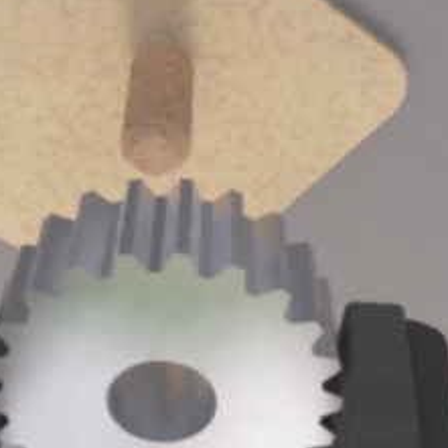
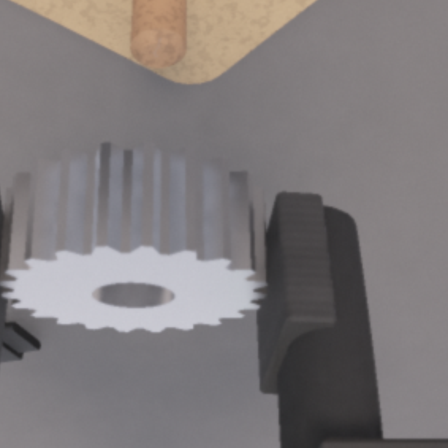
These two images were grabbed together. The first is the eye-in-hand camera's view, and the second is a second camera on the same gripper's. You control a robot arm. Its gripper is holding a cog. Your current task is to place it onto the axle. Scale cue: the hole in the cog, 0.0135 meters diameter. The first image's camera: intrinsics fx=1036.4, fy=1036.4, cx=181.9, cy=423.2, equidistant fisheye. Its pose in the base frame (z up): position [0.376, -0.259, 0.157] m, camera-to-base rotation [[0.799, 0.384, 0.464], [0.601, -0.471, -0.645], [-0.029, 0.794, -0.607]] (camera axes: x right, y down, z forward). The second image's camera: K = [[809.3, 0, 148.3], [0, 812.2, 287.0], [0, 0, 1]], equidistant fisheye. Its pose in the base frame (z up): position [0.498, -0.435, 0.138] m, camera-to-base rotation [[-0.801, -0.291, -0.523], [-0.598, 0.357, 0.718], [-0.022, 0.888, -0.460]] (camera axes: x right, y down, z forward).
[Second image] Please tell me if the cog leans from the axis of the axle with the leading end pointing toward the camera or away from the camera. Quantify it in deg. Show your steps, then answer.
If it were straight, the cog would be seen about 57° from end-on
It's seen about 66° from end-on
Its back end leans 66 - 57 = 9° away from the camera, so its leading end points toward the camera
=> toward, 9 degrees

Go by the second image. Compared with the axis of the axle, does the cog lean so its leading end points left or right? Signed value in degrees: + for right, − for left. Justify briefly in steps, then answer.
Leading end at [135, 204]
10 mm back along its center line: [134, 259]
If it were straight, that would be at [133, 255]
The difference has a component of 0.6 px right
At about 6.14 px/mm, that's 0.6 / 6.14 = 0.1 mm
Its back end leans asin(0.1 / 10) = 1° that way, so its leading end points left
=> -1
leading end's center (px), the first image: [167, 320]
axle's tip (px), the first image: [155, 155]
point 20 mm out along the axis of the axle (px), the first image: [148, 241]
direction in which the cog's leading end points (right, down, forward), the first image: [0.03, -0.69, 0.72]
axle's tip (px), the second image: [158, 55]
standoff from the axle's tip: 34.8 mm
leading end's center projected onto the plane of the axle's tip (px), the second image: [141, 53]
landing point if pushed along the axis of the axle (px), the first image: [176, 157]
